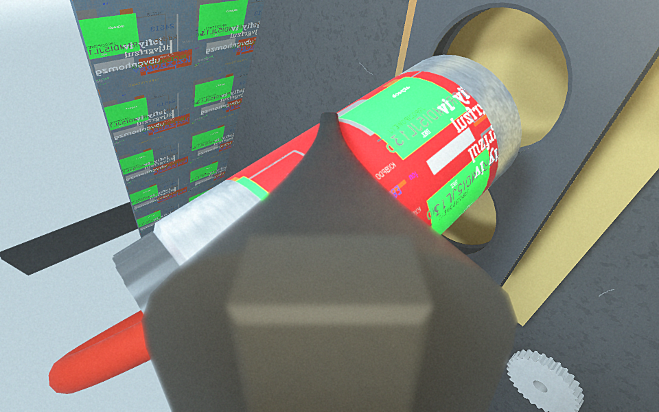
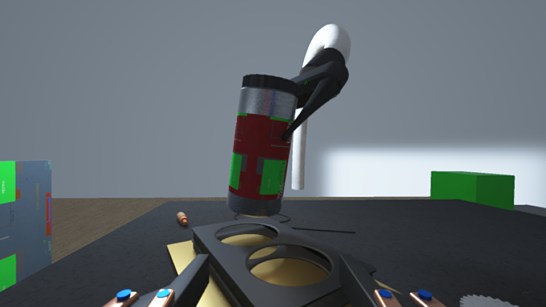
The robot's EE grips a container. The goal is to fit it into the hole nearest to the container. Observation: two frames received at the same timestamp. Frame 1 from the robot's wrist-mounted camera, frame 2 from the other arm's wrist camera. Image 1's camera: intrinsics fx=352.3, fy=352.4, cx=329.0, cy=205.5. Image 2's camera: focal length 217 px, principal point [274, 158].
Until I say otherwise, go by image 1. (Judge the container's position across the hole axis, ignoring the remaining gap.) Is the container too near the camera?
No
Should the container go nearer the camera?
Yes
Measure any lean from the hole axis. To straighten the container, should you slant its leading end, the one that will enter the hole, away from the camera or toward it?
away
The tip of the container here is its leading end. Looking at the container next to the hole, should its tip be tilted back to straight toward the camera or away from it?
Its tip should be tilted back away from the camera.
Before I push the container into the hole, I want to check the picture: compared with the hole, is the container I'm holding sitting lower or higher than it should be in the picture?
lower
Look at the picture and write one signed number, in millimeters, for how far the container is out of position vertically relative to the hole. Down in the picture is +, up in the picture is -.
+8.0 mm
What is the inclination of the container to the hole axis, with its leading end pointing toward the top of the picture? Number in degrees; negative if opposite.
8
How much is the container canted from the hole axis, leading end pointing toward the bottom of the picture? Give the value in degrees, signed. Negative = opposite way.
-8
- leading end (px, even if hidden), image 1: [454, 122]
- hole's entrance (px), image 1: [485, 89]
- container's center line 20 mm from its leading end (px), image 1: [428, 142]
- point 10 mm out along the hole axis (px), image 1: [475, 94]
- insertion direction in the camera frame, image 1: [0.76, -0.41, 0.51]
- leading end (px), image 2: [254, 206]
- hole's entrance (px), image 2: [247, 232]
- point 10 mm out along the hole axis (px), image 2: [247, 224]
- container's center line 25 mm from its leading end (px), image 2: [256, 186]
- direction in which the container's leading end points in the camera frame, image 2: [-0.14, 0.98, 0.13]
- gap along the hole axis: 31.4 mm
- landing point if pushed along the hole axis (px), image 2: [253, 233]
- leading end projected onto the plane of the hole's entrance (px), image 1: [489, 105]
